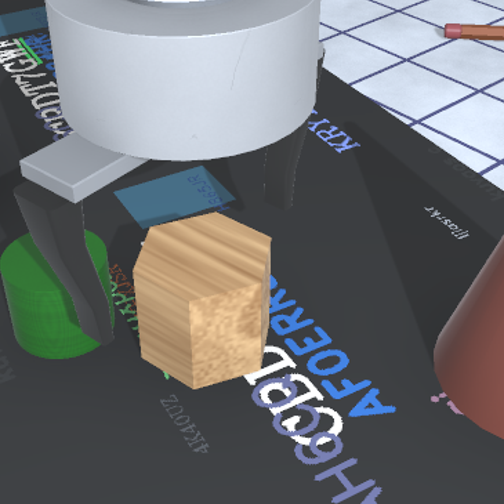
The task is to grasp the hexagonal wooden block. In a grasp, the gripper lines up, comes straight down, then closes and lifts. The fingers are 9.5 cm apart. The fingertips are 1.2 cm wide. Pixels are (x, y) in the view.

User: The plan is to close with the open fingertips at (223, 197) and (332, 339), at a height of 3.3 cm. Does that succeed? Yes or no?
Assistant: No
